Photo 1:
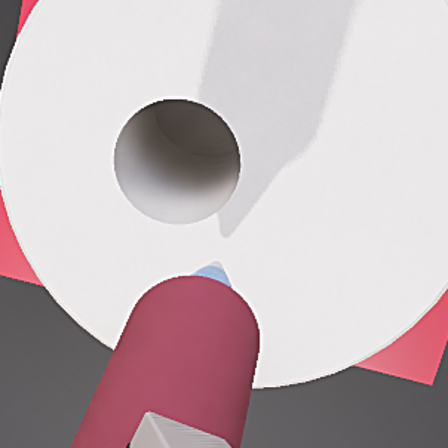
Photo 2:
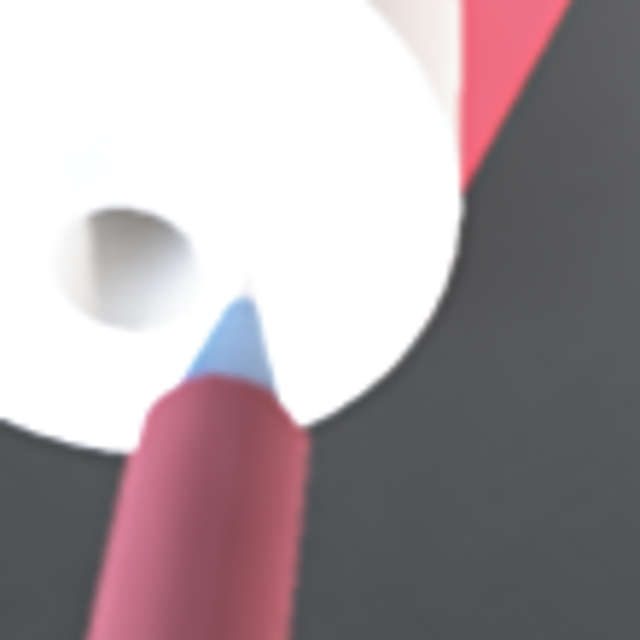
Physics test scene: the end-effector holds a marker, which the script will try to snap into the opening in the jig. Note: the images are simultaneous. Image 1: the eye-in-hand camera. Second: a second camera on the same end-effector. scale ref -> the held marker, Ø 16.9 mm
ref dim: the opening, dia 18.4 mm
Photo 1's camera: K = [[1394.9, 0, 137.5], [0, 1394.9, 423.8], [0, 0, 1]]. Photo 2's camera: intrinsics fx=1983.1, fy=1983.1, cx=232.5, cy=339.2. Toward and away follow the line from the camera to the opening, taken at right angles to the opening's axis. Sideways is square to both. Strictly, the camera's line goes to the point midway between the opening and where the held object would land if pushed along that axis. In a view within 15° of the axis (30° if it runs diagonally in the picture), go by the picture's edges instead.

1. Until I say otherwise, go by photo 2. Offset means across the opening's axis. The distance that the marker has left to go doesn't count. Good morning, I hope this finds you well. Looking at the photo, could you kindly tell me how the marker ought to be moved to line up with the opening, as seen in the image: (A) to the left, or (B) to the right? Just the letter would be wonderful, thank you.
A
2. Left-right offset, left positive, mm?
-13 mm
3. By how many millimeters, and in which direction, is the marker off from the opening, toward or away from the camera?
7 mm toward the camera
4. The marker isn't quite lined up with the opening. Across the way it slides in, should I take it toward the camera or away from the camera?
away
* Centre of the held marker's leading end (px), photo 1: (216, 266)
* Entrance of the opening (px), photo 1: (176, 162)
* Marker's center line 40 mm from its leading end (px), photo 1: (181, 376)
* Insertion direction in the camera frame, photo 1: [0.15, -0.42, 0.89]
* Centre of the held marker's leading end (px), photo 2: (248, 275)
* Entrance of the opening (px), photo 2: (127, 271)
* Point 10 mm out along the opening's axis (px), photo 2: (114, 324)
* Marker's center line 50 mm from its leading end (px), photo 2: (195, 598)
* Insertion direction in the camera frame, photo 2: [0.10, -0.60, 0.79]
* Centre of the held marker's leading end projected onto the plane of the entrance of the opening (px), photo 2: (253, 247)
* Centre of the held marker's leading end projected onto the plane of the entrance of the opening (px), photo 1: (220, 254)
